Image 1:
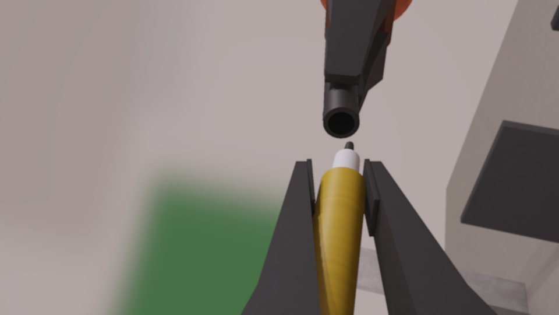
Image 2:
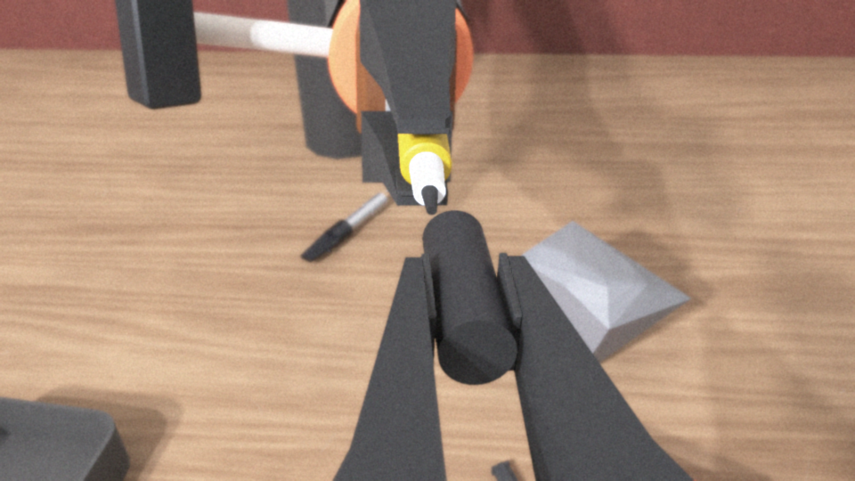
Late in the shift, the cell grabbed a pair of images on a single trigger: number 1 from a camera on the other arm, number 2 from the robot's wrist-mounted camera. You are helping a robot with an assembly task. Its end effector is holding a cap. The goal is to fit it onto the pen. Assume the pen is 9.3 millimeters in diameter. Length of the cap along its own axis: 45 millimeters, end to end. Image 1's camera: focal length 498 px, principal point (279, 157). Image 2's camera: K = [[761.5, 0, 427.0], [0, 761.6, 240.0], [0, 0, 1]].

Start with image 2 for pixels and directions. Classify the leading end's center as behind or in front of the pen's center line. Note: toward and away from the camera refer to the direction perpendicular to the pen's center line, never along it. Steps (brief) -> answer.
Image 2: leading end at (453, 237), pen at (431, 210)
Image 1: leading end at (341, 123), pen at (349, 144)
Let g be the gap along the axis, d the offset away from image 2's camera, and s the offset to the right in image 2
s ≈ 4.1 mm
In image 2 it looks 6.7 mm out along the axis: 0.54 g + 0.84 d - 0.02 s = 6.7
In image 1 it looks -4.5 mm across the axis (right is positive): 0.99 d - 0.11 s = -4.5
Solving: g = 18.9 mm, d = -4.1 mm
So: In front

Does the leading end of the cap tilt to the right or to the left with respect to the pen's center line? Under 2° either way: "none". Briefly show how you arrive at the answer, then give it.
Leading end at (453, 237)
30 mm back along its center line: (468, 309)
If it were straight, that would be at (466, 322)
The difference has a component of 3.2 px to the right
At about 5.09 px/mm, that's 3.2 / 5.09 = 0.6 mm
Its rear end leans asin(0.6 / 30) = 1° that way, so its leading end points to the left
So: none

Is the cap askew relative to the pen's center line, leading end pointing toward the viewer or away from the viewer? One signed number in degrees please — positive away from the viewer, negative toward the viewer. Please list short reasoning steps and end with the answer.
Leading end at (453, 237)
30 mm back along its center line: (468, 309)
If it were straight, that would be at (466, 322)
The difference has a component of 12.9 px toward the viewer
At about 3.88 px/mm, that's 12.9 / 3.88 = 3.3 mm
Its rear end leans asin(3.3 / 30) = 6° that way, so its leading end points away from the viewer
So: 6
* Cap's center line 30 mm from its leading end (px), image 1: (340, 87)
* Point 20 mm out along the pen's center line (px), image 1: (354, 115)
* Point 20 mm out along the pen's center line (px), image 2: (437, 256)
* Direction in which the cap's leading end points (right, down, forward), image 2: [-0.07, -0.47, 0.88]
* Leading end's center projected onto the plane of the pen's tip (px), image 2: (446, 194)
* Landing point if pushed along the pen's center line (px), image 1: (335, 151)

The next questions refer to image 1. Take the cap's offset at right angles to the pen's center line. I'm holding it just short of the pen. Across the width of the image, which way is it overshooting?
To the left.

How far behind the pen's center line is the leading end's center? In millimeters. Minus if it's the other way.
3.8
